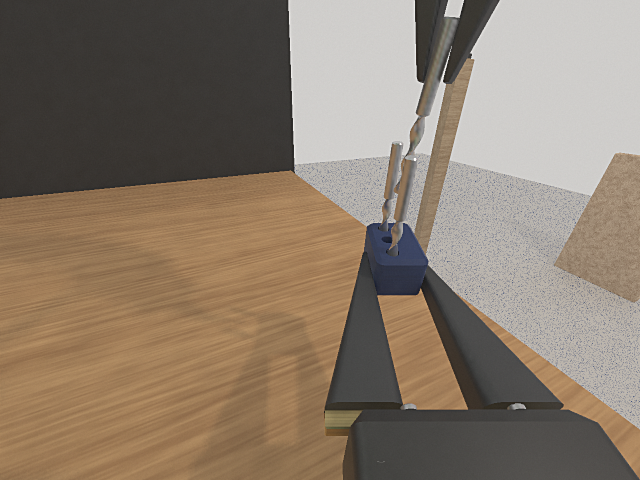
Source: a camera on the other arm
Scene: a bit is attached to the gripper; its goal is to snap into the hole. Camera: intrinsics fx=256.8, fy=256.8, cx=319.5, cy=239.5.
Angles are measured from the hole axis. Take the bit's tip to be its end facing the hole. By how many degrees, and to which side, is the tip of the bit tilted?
5° to the left
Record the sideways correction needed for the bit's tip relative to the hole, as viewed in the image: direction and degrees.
Right, 5°
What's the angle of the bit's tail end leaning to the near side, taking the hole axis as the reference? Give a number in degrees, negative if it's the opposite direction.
6
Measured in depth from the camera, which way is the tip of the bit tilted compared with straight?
Away from the camera
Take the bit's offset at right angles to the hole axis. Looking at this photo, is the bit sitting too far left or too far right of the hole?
It's sitting too far right.
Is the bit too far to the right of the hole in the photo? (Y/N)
Y
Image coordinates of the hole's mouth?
[387, 239]
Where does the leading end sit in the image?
[398, 193]
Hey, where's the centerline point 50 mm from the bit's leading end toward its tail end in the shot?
[431, 84]
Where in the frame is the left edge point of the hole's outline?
[381, 238]
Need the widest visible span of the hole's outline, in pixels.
13 px
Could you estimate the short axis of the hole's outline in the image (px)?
7 px
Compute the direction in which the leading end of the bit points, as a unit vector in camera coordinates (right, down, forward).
[-0.05, 0.74, 0.67]
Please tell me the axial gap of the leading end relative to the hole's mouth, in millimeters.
30.0 mm
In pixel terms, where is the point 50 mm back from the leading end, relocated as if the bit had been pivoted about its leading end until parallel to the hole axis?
[419, 81]
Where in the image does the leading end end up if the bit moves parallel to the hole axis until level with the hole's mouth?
[389, 239]
